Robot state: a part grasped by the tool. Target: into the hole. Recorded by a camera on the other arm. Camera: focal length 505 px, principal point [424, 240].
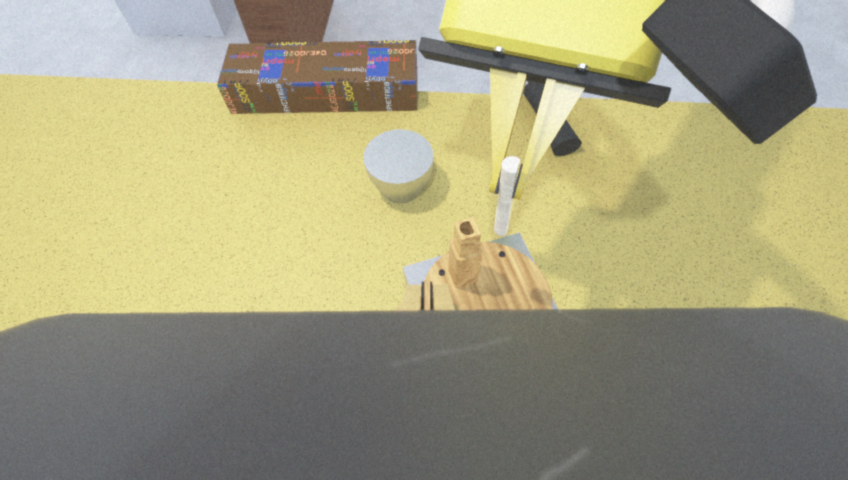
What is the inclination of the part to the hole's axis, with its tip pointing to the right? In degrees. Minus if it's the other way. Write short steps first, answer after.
Tip at [502, 228]
50 mm back along its center line: [511, 166]
If it were straight, that would be at [516, 164]
The difference has a component of 3.9 px to the left
At about 2.45 px/mm, that's 3.9 / 2.45 = 1.6 mm
Its rear end leans asin(1.6 / 50) = 2° that way, so its tip points to the right
So: +2
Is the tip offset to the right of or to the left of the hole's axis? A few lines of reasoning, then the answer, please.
Tip at [502, 228], hole at [467, 228]
Gap along the axis ≈ 6.8 mm
Pushed straight in, it lands at [501, 236]
Its miss has a component of 34.1 px to the right
Scale that way ≈ 1.97 px/mm
Offset = 34.1 / 1.97 = 17.3 mm
So: right
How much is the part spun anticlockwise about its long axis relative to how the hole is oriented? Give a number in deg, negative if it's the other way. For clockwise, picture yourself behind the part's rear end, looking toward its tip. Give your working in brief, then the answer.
Across its tip, its midline runs from [496, 227] to [508, 230]
Matched to the hole, that would run from [496, 230] to [508, 227]
So it's rolled about 37° clockwise
So: -37
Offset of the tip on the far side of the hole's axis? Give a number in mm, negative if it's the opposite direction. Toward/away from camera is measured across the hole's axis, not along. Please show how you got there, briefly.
Tip at [502, 228], hole at [467, 228]
Gap along the axis ≈ 6.8 mm
Pushed straight in, it lands at [501, 236]
Its miss has a component of 2.9 px nearer to the camera
Scale that way ≈ 1.66 px/mm
Offset = 2.9 / 1.66 = 1.7 mm
So: -1.7
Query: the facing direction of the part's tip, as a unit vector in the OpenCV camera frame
[0.06, 0.49, 0.87]
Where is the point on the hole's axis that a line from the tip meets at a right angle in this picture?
[468, 220]
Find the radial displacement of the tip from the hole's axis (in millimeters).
17.4 mm
